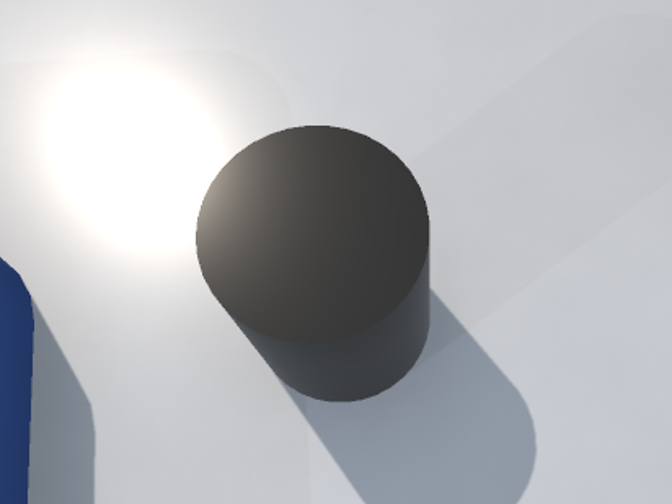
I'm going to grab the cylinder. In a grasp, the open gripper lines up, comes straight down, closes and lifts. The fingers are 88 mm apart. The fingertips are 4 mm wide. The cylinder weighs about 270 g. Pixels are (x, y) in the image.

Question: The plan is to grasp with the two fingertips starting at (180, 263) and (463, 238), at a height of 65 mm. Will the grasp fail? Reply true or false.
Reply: false
